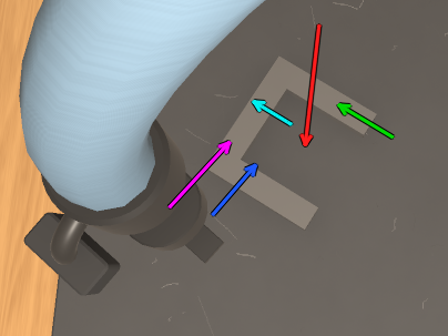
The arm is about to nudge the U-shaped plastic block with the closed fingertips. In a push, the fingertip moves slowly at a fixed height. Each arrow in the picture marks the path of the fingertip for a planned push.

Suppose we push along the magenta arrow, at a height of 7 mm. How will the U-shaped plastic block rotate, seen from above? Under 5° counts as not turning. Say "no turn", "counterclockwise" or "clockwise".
clockwise
